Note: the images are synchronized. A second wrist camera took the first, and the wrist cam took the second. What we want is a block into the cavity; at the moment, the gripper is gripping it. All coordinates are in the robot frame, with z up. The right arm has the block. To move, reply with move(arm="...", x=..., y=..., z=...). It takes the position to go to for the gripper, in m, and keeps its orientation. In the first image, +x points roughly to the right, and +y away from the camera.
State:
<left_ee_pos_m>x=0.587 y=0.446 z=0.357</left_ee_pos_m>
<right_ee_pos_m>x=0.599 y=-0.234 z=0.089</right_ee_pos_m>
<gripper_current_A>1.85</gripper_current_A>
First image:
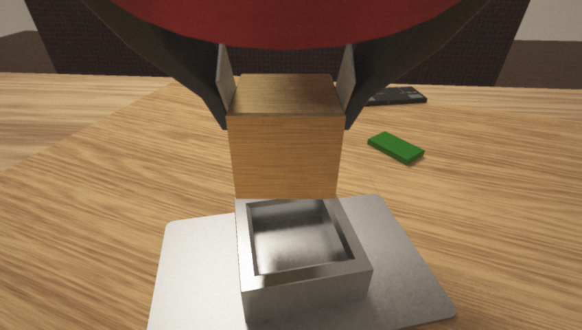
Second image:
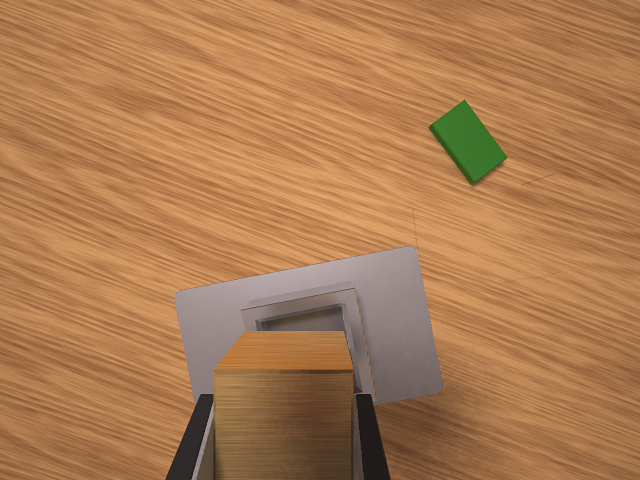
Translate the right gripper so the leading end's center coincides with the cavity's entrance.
move(arm="right", x=0.603, y=-0.237, z=0.058)

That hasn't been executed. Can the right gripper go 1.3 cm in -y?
move(arm="right", x=0.599, y=-0.247, z=0.089)
